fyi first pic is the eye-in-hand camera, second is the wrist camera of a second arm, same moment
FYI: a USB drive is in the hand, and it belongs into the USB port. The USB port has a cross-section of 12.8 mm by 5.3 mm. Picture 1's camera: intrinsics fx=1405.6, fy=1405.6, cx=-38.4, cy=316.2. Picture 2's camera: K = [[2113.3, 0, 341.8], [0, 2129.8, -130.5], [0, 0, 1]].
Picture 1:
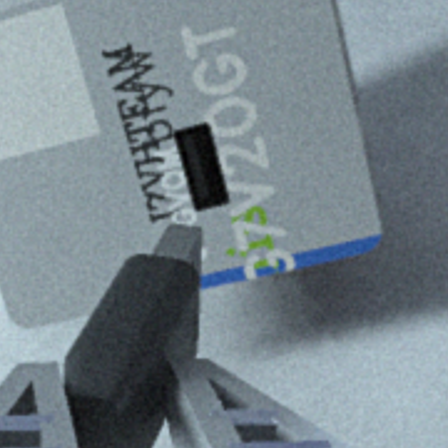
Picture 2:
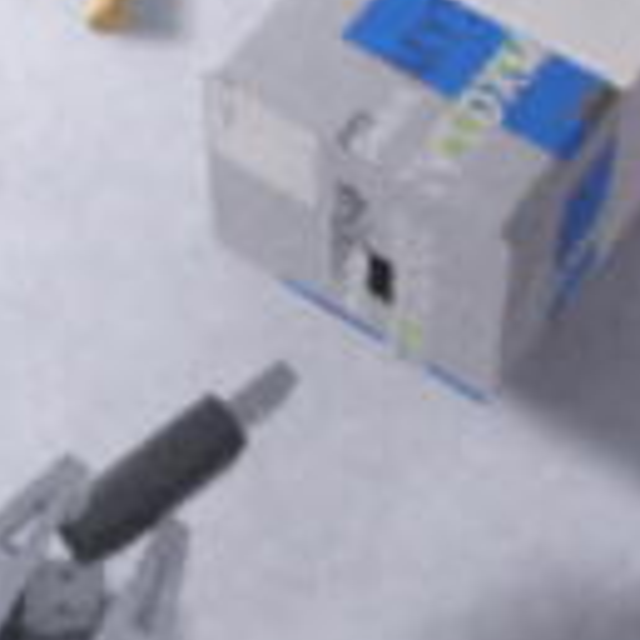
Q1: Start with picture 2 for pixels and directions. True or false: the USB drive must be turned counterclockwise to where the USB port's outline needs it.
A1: True

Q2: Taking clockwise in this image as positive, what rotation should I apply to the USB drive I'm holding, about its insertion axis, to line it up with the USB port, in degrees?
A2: -17°

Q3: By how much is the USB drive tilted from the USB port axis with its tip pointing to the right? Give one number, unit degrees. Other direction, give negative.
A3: 13

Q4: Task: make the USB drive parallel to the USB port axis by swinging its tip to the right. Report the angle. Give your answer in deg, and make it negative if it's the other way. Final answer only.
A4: -13

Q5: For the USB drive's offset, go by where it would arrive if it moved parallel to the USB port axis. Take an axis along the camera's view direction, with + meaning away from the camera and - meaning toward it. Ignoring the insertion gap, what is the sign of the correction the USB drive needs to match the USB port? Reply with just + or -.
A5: -
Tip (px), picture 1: (184, 264)
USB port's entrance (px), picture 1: (201, 167)
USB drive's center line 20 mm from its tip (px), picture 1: (143, 341)
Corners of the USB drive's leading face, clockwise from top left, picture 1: (169, 221), (203, 226), (199, 307), (166, 302)
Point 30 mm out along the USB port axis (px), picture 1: (202, 254)
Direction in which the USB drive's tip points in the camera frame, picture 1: [0.37, -0.48, 0.79]
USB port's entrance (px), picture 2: (380, 278)
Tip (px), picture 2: (284, 380)
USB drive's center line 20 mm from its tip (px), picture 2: (183, 458)
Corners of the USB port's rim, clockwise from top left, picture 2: (367, 247), (395, 263), (393, 308), (365, 291)
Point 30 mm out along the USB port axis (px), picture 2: (268, 420)
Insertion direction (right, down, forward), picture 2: [0.57, -0.60, 0.57]
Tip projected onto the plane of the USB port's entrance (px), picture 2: (361, 283)
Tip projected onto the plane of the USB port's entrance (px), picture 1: (185, 204)

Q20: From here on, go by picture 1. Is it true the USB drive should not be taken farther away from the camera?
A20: Yes
